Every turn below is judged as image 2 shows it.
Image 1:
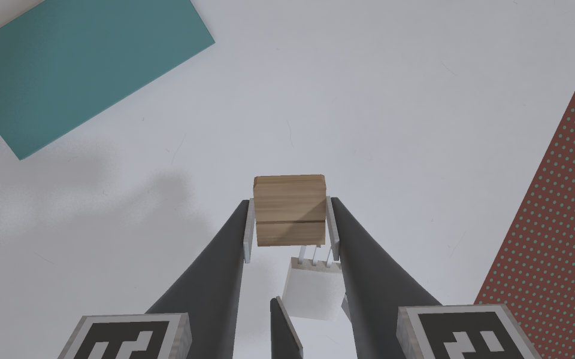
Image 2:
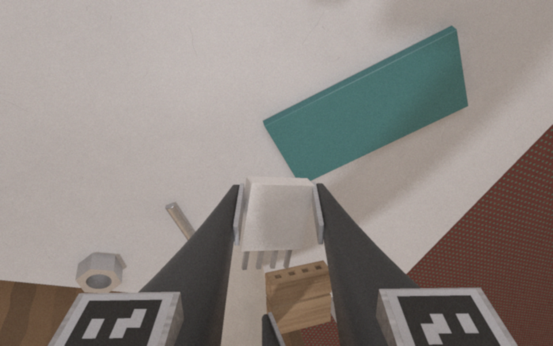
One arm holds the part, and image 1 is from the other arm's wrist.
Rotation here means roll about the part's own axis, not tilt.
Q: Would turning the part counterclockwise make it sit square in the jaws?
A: No
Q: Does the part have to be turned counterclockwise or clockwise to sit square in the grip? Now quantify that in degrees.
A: Clockwise, 18.5°
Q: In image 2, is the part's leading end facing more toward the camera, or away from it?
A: Away
